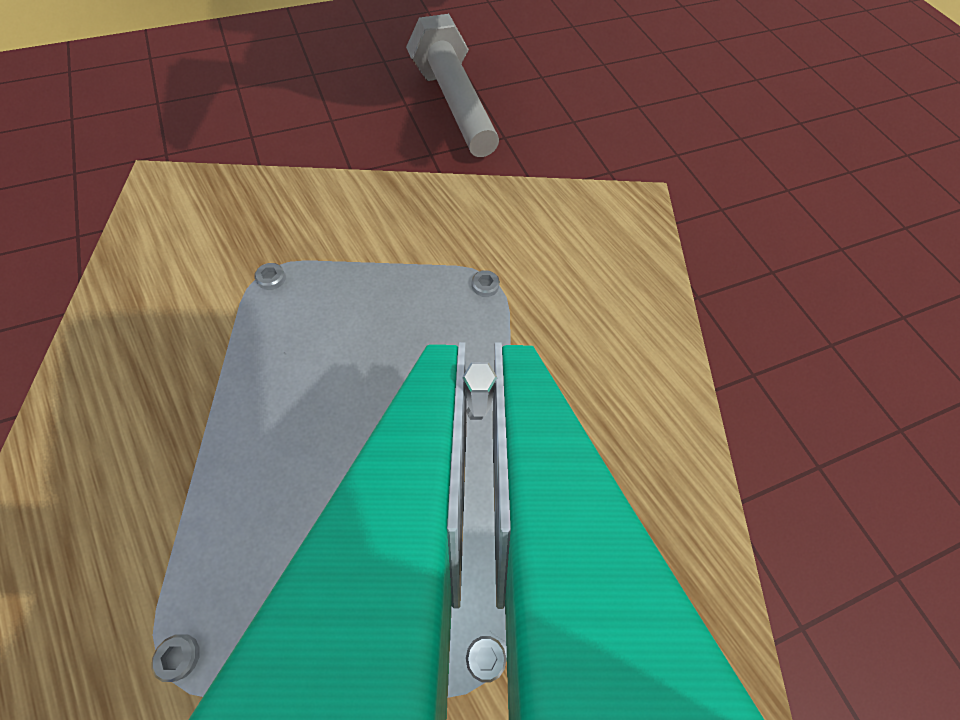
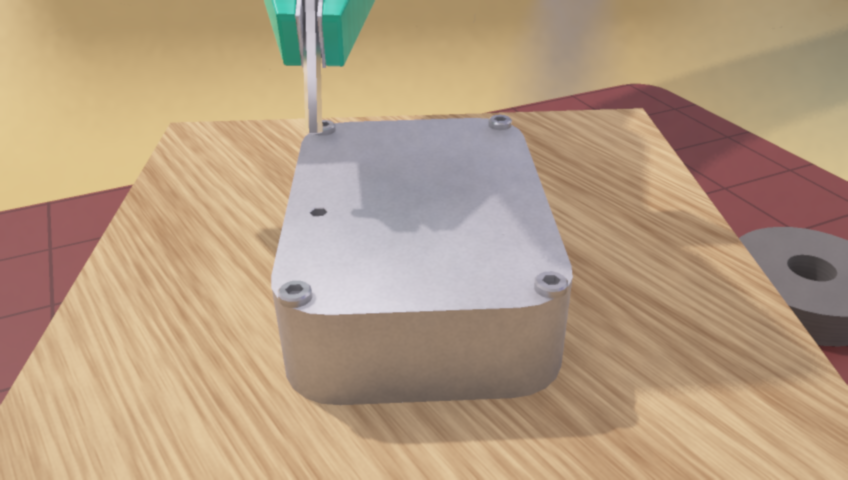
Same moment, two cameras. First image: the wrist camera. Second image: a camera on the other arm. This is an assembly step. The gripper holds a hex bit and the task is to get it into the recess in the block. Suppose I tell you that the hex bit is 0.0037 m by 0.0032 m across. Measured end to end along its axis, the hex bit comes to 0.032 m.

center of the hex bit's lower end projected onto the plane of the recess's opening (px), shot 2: [320, 198]
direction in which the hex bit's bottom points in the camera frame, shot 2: [-0.02, 0.96, 0.28]
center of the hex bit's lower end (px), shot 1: [479, 407]
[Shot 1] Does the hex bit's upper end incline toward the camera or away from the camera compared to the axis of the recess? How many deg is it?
17° toward
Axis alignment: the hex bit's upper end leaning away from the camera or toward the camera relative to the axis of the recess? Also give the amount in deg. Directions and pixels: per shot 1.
17° toward
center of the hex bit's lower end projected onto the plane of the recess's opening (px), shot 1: [475, 439]
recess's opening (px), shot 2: [318, 211]
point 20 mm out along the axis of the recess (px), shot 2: [309, 130]
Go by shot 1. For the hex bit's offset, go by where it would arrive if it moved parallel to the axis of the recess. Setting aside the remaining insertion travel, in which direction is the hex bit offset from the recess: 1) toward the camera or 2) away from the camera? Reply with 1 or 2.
1
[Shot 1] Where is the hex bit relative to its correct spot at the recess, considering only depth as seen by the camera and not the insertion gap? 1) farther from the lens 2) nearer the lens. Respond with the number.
2
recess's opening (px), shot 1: [476, 410]
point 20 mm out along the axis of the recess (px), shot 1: [481, 365]
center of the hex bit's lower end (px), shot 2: [313, 132]
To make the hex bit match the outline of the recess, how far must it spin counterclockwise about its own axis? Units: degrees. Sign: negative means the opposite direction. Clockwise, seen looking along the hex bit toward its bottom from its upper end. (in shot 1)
0
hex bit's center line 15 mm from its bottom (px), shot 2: [312, 62]
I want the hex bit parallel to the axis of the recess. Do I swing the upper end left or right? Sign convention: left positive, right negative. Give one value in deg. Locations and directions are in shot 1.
-1
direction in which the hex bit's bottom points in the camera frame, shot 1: [0.00, 0.19, 0.98]
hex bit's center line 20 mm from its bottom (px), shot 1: [479, 391]
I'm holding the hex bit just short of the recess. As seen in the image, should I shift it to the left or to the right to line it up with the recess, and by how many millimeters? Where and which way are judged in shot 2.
To the left, 1 mm
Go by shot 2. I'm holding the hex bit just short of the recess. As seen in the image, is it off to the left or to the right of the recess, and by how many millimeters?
To the right, 1 mm
